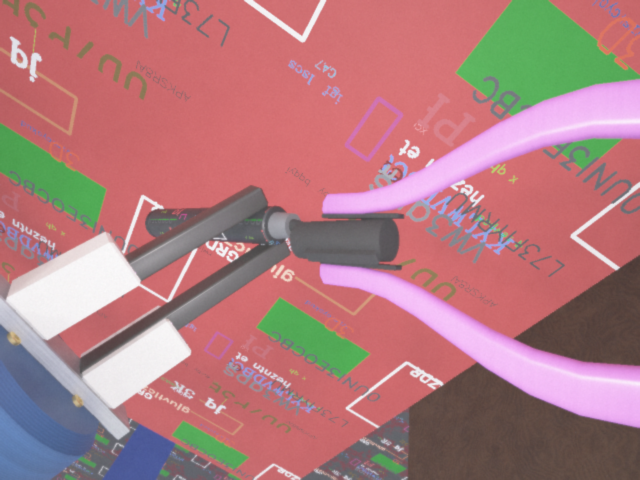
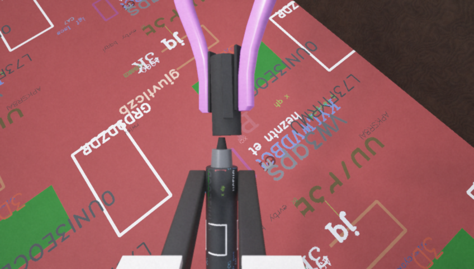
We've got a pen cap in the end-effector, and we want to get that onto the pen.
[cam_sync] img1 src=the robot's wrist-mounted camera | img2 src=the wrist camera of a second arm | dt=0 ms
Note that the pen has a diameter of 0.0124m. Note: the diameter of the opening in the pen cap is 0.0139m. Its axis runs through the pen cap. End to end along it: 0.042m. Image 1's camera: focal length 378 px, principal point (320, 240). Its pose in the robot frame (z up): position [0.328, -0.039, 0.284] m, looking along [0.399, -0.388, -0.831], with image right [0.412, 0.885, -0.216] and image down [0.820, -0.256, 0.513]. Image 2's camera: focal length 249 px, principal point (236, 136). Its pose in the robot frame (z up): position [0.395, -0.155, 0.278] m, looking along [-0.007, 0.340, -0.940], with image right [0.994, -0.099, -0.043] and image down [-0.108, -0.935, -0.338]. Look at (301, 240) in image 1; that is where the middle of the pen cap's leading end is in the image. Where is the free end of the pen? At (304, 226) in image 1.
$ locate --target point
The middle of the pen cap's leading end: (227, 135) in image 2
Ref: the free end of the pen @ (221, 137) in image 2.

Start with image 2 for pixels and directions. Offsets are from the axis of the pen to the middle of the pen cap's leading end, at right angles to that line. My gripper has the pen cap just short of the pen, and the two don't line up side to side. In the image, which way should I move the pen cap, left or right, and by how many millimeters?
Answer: Left, 2.9 mm
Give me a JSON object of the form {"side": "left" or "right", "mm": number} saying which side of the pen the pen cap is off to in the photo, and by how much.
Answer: {"side": "right", "mm": 2.9}
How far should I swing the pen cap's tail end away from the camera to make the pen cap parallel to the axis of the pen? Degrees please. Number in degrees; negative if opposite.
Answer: -1.4
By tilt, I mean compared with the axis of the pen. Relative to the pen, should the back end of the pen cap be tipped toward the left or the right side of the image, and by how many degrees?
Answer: Toward the right side, 1.6 degrees
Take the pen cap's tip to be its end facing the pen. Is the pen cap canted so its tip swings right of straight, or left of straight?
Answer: Right
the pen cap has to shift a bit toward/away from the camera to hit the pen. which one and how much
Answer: away, 6.2 mm
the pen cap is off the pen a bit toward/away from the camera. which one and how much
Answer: toward, 6.2 mm
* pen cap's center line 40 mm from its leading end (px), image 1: (385, 240)
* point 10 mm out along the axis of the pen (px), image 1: (322, 226)
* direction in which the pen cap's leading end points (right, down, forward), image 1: [-0.79, 0.00, 0.61]
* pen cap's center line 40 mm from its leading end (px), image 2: (224, 61)
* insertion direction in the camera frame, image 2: [0.00, 1.00, 0.02]
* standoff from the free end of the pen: 1.2 mm
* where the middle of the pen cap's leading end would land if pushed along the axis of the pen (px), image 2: (227, 137)
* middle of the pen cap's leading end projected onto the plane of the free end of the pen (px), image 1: (299, 240)
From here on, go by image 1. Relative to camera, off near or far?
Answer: Near
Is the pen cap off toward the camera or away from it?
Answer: toward
